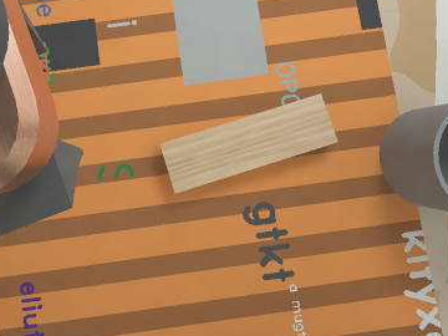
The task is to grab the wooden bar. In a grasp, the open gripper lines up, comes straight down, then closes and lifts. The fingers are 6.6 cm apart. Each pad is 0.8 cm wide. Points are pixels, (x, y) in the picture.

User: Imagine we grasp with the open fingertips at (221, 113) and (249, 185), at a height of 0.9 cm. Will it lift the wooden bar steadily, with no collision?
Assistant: Yes.
